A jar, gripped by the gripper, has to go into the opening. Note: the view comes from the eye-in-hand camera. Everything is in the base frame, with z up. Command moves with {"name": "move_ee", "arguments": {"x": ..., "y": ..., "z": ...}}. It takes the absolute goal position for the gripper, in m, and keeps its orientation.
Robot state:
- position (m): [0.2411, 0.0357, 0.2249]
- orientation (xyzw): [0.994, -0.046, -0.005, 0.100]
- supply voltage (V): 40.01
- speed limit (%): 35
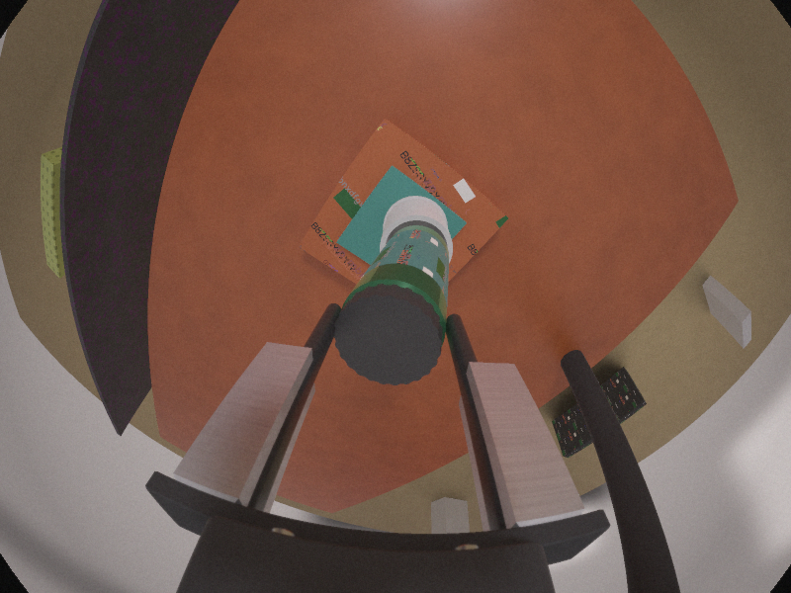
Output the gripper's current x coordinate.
0.2411
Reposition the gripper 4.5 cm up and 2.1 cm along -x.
{"name": "move_ee", "arguments": {"x": 0.2201, "y": 0.0357, "z": 0.2699}}
